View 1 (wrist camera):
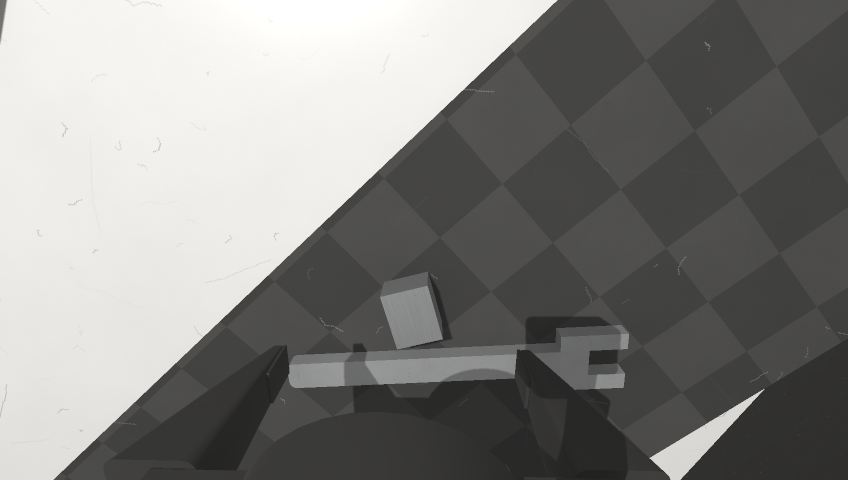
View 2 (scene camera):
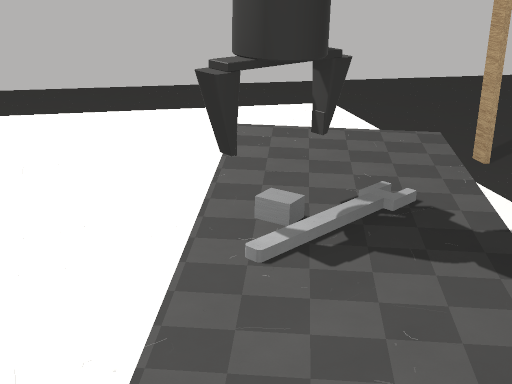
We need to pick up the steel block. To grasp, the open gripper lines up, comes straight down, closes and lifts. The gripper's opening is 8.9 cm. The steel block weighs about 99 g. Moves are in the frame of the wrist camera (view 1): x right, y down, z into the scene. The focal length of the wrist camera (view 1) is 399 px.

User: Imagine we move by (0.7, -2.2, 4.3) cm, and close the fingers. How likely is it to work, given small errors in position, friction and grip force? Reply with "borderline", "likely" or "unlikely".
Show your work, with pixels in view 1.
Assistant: Open fingertips: (330, 289) and (508, 292)
Their height above the table: 1.1 cm
Way in: clear.
The fingers overlap it by 0.7 cm from their tips.
Width at the pads: 2.5 cm
Once gripped, the pads press on it about 5° from head-on.
Weight: about 99 g
Center of mass: (412, 309), 1.2 cm horizontally from the middle of where it's gripped
The pads can hold that.
Answer: likely

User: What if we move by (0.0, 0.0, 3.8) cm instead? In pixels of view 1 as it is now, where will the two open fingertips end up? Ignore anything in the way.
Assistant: (315, 335) and (497, 338)

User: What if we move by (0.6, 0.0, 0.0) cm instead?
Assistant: (304, 358) and (531, 362)

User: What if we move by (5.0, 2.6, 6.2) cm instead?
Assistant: (418, 372) and (581, 376)

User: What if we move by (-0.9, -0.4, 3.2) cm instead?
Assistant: (291, 329) and (479, 333)
